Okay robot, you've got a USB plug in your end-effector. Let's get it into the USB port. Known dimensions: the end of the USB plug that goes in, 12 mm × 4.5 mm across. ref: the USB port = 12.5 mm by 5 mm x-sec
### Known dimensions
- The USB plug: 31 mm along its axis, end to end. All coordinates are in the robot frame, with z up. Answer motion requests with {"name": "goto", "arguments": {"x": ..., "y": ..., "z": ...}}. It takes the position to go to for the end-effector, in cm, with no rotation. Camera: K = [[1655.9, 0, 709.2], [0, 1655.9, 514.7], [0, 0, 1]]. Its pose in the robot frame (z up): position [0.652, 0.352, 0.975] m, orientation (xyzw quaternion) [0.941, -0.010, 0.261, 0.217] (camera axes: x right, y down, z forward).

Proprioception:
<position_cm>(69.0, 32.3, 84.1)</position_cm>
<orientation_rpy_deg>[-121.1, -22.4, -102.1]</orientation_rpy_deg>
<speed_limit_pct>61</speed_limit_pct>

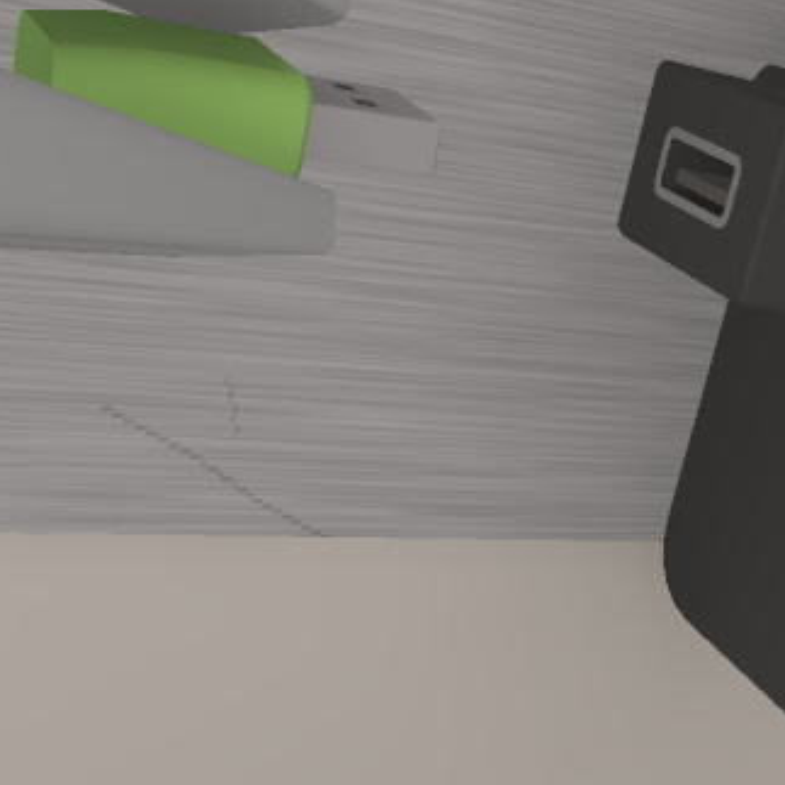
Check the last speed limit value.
61%
